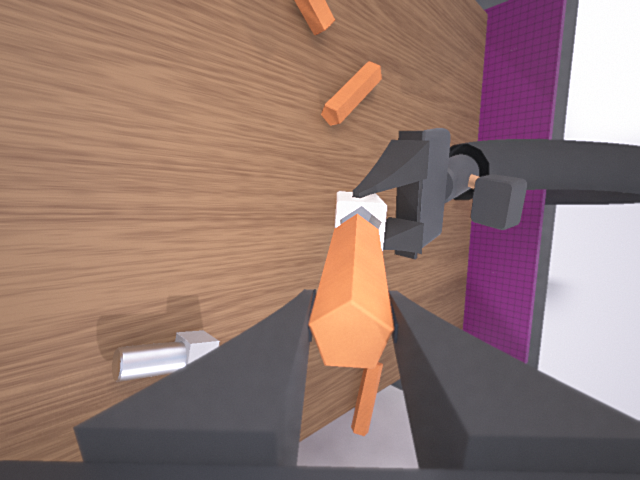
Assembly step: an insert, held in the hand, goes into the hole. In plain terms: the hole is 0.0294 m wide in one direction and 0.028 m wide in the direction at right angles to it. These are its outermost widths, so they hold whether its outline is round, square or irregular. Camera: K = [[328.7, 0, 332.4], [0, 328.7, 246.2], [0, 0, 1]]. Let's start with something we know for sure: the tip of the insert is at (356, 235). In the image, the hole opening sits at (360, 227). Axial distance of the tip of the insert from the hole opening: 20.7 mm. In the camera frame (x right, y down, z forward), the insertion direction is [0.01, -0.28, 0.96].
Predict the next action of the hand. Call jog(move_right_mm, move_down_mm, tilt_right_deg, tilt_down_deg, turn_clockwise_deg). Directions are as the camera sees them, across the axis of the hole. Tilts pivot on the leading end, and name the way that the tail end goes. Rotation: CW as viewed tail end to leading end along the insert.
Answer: jog(3.8, -0.2, 4, -4, 2)
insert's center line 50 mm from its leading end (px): (354, 268)
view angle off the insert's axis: 19 degrees
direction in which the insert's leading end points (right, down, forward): [0.09, -0.35, 0.93]
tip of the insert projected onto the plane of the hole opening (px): (354, 228)
